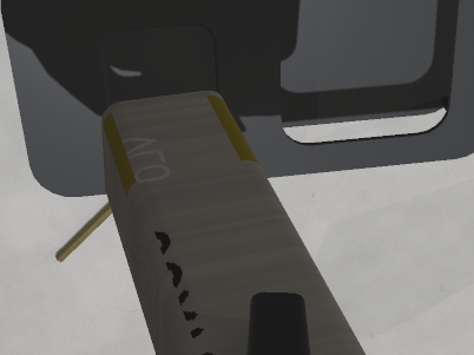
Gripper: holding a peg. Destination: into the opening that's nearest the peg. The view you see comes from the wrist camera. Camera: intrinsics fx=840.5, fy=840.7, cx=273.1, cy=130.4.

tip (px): (164, 147)
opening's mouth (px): (161, 79)
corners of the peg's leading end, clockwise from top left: (100, 104), (225, 88), (220, 185), (106, 204)
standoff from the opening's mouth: 45.7 mm
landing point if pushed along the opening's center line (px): (158, 82)
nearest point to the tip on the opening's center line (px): (167, 144)
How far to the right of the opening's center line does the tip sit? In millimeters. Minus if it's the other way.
-1.0
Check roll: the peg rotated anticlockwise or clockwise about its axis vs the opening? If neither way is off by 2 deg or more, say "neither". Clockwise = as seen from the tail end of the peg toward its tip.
clockwise
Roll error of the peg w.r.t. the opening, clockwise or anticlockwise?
clockwise
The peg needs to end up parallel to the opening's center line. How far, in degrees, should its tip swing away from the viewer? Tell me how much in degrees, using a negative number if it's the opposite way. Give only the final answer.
+8
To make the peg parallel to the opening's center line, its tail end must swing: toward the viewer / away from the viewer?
toward
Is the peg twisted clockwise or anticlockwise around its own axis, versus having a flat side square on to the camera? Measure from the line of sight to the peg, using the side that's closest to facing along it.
clockwise
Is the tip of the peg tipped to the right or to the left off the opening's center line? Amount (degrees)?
left, 11 deg
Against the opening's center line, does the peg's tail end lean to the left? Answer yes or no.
no
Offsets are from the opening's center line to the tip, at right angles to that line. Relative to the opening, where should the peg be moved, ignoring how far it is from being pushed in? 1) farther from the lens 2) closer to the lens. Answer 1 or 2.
2
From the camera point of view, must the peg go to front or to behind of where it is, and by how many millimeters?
To front, 1.0 mm
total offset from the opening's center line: 1.4 mm
